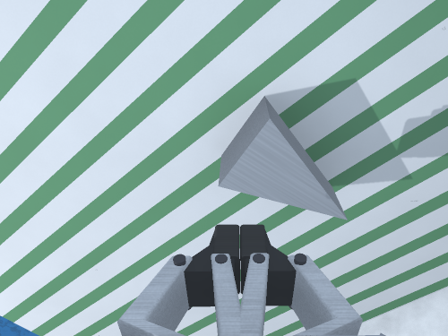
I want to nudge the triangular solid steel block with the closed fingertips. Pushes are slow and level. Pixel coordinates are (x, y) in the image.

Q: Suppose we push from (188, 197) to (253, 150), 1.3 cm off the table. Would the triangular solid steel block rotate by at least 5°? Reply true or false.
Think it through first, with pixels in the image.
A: In the image, it goes mostly right.
The center of mass is at (277, 162). Projected to the push's height, it's at (276, 157).
The push's line passes above the center of mass.
Pushing right, above the center of mass, turns it clockwise.
Answer: true
